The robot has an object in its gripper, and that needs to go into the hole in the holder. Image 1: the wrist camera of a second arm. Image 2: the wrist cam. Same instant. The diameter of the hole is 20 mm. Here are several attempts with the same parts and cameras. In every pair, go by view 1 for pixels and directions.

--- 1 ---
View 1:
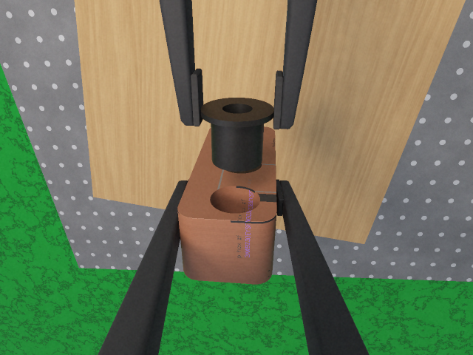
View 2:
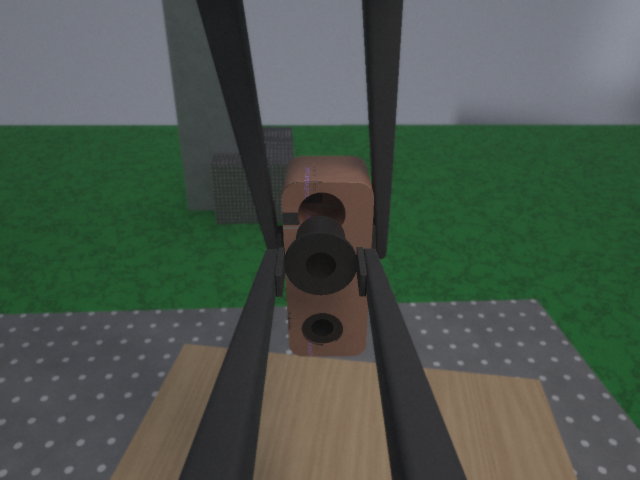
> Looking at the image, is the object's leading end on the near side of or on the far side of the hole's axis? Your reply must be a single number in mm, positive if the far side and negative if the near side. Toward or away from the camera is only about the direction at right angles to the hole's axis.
1.8
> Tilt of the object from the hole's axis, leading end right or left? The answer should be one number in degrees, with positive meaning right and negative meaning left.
0
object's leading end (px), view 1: [237, 159]
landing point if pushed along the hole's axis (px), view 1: [236, 196]
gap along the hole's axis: 16.6 mm

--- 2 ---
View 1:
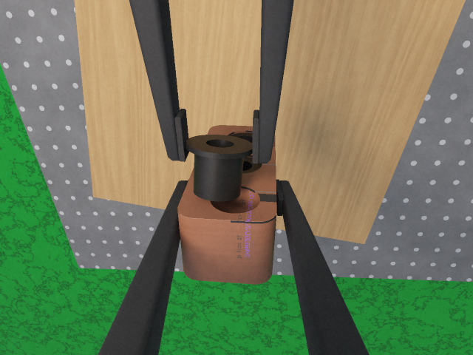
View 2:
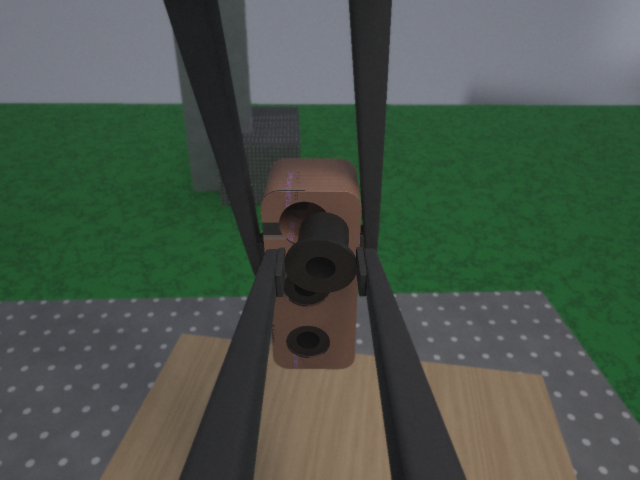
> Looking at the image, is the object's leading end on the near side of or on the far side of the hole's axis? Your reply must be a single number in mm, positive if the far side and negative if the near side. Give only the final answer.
3.1
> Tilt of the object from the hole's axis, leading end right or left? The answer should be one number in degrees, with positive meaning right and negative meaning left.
-5
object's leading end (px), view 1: [217, 191]
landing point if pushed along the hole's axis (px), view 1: [217, 194]
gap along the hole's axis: 1.7 mm

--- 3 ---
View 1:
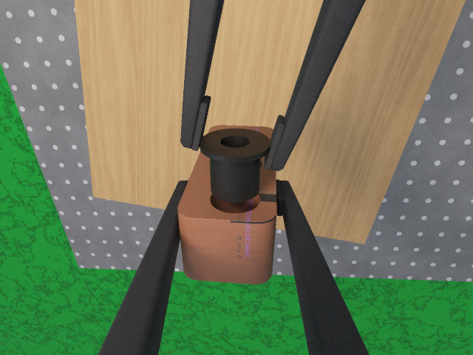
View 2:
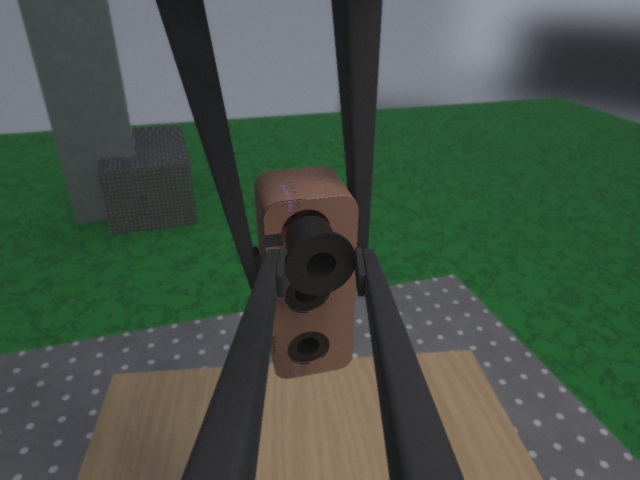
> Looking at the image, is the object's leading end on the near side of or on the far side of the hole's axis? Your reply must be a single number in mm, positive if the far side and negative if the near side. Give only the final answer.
-0.2
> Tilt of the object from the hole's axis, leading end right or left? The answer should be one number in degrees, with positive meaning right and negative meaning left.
0
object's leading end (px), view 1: [235, 188]
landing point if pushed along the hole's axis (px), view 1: [235, 199]
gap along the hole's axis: 4.9 mm

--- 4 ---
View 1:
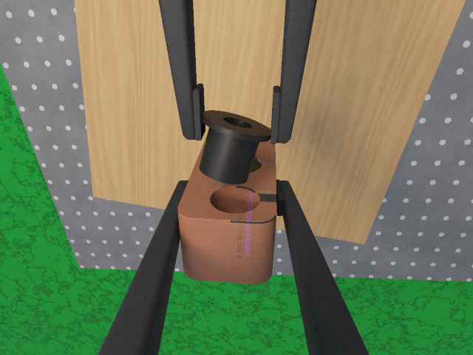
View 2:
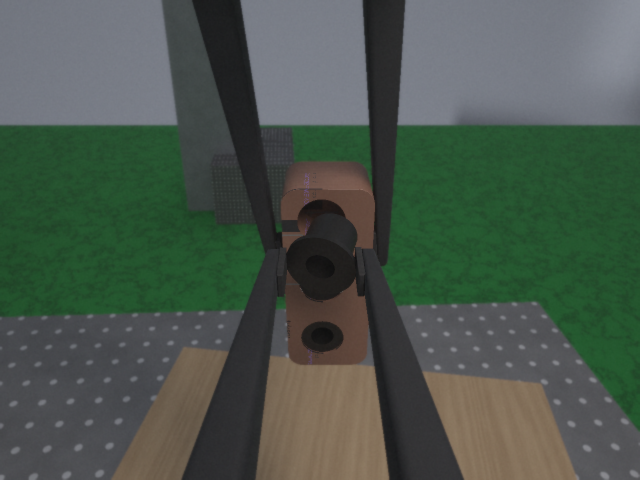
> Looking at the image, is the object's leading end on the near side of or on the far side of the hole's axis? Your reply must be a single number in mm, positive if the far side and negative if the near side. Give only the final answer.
-0.5
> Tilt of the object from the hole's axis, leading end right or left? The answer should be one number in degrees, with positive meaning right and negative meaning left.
-16
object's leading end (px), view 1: [223, 172]
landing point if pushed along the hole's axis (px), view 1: [223, 199]
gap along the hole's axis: 12.3 mm

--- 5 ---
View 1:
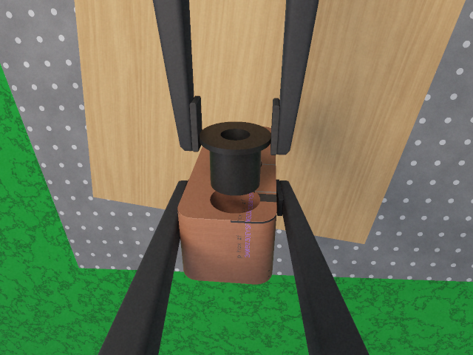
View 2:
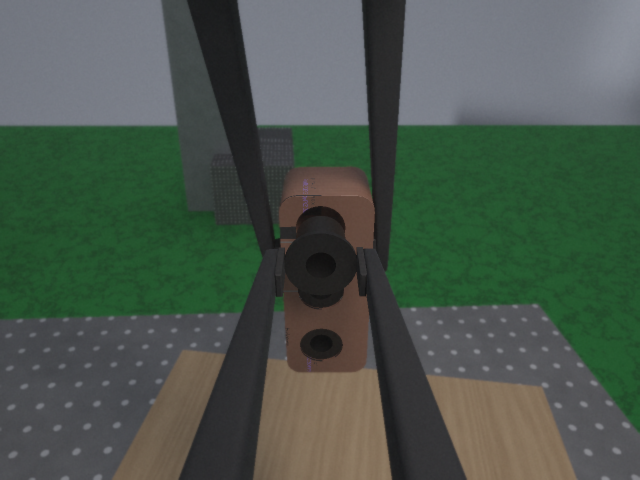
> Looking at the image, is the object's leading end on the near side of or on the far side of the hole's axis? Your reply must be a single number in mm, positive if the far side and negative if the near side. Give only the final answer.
0.0
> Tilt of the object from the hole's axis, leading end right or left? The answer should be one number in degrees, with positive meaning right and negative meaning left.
0
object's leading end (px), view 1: [235, 182]
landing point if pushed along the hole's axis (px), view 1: [235, 198]
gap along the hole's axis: 7.6 mm
